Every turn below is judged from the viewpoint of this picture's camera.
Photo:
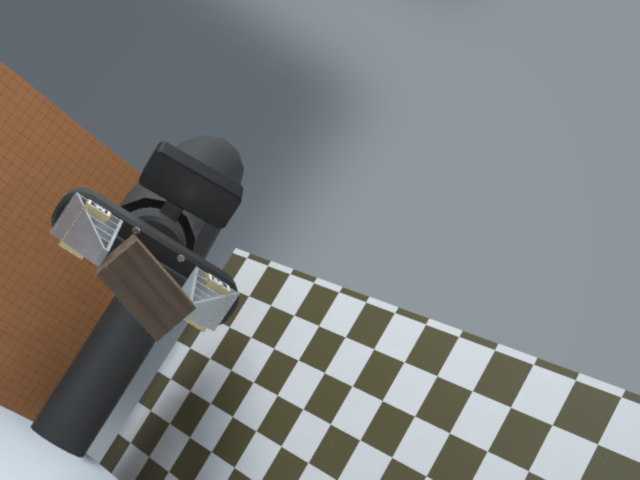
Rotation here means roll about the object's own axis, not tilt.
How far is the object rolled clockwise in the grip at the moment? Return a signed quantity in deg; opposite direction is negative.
17.1

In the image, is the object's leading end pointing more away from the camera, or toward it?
Toward

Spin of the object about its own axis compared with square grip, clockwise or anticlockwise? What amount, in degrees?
17.1° clockwise
